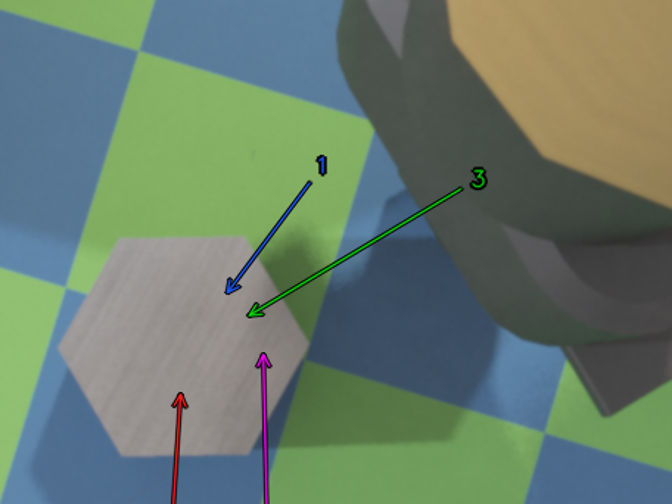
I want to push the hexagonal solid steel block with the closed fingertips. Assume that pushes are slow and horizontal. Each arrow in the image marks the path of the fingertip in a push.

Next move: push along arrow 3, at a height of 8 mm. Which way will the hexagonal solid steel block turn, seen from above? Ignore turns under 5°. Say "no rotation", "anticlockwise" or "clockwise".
no rotation

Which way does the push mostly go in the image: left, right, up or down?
left
